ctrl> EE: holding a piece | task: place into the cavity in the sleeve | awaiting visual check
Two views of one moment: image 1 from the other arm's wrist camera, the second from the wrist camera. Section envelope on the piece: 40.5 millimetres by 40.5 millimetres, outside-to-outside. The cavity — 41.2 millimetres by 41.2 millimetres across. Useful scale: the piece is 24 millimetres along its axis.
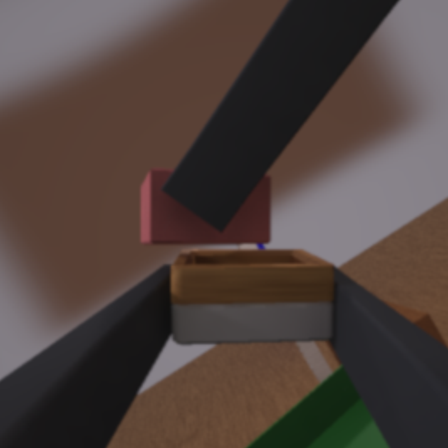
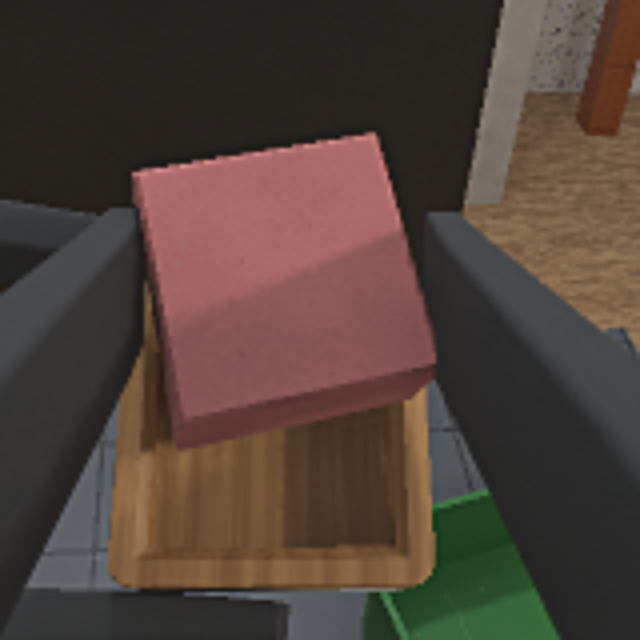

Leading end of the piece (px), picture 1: [200, 244]
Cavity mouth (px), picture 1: [247, 256]
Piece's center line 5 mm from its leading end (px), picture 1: [200, 230]
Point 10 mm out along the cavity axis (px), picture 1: [247, 230]
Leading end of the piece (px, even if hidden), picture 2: [271, 311]
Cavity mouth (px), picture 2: [273, 418]
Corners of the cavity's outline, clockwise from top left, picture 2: [160, 303], [387, 303], [397, 545], [145, 547]
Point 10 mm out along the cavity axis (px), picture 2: [273, 406]
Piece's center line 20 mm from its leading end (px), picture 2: [282, 275]
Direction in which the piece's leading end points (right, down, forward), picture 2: [-0.14, 0.42, 0.90]
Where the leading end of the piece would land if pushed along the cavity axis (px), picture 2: [271, 318]
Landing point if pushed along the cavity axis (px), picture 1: [200, 256]

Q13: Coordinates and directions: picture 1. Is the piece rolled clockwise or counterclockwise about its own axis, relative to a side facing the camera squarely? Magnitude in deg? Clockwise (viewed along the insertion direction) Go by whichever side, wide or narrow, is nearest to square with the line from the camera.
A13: Counterclockwise, 12°

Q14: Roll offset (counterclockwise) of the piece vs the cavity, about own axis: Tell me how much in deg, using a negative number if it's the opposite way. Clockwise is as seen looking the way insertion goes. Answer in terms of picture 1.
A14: 13

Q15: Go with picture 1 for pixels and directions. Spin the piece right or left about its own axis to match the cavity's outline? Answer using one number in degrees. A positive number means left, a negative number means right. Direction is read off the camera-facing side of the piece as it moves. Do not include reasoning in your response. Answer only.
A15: 13

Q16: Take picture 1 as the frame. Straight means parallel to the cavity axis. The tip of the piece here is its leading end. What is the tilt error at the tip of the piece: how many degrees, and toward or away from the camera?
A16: 6° toward the camera

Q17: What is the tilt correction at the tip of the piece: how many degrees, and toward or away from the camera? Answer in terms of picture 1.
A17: 6° away from the camera

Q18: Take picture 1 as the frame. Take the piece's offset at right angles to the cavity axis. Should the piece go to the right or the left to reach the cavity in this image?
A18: The right

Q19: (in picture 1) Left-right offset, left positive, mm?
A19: 17.7 mm

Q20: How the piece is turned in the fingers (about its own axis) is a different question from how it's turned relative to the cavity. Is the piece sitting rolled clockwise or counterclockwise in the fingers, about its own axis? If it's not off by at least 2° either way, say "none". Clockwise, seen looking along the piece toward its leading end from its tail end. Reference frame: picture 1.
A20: Counterclockwise
